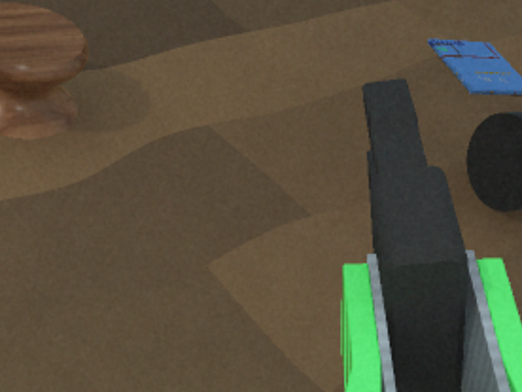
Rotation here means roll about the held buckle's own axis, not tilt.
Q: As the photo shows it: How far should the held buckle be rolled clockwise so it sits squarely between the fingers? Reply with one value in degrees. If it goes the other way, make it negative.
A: 5
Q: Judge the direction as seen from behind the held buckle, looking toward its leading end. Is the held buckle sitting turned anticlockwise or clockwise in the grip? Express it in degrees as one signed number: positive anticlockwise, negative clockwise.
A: 5
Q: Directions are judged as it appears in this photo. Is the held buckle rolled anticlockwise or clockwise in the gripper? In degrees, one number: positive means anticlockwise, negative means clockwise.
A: 5
